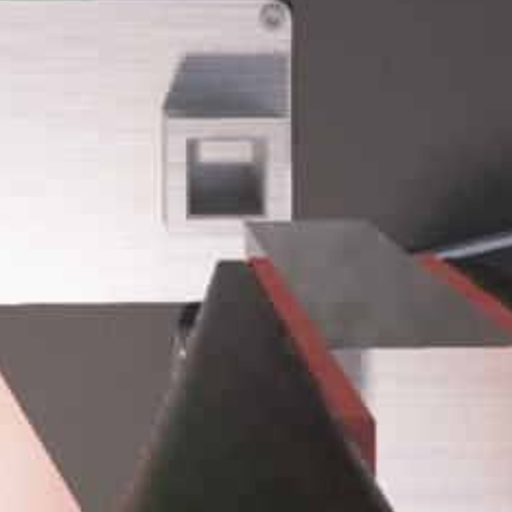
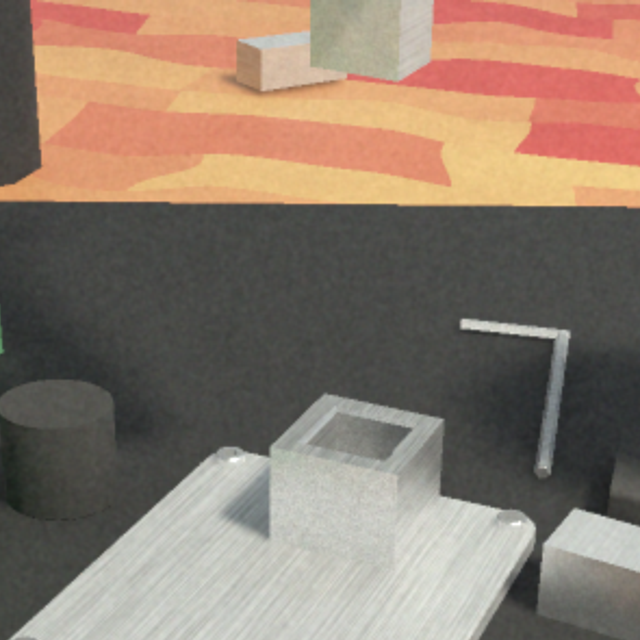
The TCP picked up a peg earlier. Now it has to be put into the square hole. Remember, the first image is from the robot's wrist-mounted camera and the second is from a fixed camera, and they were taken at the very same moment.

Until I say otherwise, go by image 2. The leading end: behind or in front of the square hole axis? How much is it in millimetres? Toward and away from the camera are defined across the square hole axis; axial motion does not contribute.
0.0 mm
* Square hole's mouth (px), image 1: (227,178)
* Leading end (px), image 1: (304,281)
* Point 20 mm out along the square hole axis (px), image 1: (240,196)
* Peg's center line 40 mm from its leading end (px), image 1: (407,420)
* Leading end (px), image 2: (371,64)
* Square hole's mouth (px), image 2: (359,432)
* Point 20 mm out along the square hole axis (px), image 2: (362,343)
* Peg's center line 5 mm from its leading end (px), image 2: (372,36)
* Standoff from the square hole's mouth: 75.6 mm
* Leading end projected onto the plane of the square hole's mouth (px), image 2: (359,432)
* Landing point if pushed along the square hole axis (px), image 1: (226,178)
